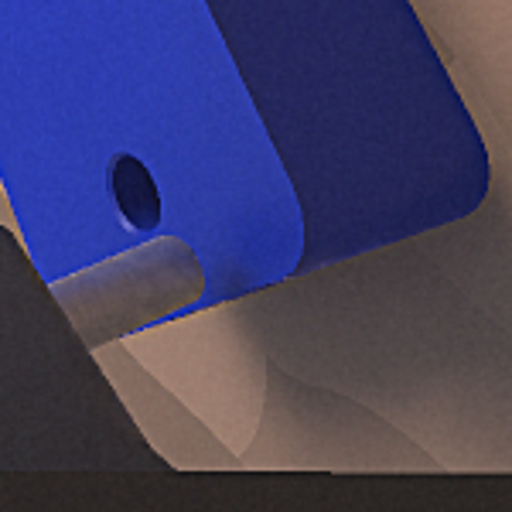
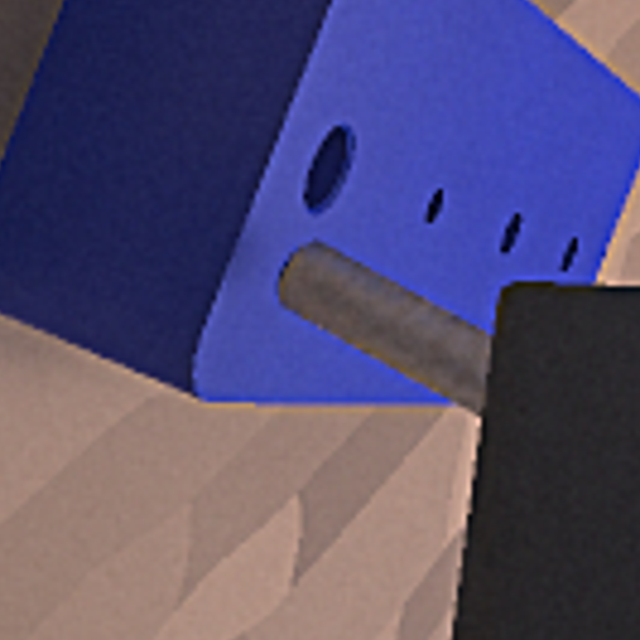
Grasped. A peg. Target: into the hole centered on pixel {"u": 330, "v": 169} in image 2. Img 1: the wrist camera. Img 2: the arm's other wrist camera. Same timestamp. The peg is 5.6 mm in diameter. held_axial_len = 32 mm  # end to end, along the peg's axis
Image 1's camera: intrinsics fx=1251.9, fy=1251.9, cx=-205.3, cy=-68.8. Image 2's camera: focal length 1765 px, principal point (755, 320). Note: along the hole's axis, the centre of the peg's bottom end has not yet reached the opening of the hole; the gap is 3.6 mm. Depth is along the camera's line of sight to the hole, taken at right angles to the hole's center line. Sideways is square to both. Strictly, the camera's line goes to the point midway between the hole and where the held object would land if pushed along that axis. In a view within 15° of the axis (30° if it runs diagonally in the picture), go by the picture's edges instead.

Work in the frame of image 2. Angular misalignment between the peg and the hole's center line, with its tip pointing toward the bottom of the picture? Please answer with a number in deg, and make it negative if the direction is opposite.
-6
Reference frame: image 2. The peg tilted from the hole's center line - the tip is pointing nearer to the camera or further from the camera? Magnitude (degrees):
5° further
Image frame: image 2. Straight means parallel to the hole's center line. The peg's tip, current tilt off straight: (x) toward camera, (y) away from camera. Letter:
y
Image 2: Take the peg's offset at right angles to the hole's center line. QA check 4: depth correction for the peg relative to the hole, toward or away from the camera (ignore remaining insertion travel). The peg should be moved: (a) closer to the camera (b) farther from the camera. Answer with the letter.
b
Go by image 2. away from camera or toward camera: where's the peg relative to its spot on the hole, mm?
toward camera, 7.2 mm
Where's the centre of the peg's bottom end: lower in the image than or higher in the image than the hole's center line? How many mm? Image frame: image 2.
8.2 mm lower
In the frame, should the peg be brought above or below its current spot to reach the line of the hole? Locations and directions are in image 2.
Above
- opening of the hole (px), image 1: (132, 194)
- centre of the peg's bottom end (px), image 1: (182, 266)
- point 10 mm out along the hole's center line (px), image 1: (39, 221)
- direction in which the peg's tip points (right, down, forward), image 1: [0.85, -0.18, 0.49]
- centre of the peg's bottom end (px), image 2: (296, 270)
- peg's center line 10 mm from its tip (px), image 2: (404, 330)
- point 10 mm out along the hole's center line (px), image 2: (442, 214)
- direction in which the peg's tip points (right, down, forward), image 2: [-0.86, -0.45, 0.23]
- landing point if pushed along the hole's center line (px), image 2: (254, 253)
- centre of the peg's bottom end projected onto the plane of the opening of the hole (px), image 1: (216, 255)
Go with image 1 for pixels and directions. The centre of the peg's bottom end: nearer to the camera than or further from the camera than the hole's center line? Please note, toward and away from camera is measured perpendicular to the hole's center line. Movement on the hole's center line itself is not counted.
nearer
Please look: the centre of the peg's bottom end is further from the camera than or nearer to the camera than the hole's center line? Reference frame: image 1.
nearer
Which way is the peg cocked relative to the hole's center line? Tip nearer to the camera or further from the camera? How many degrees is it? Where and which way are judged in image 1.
6° further
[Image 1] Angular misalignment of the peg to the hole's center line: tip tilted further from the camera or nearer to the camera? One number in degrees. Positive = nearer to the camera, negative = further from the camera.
-6
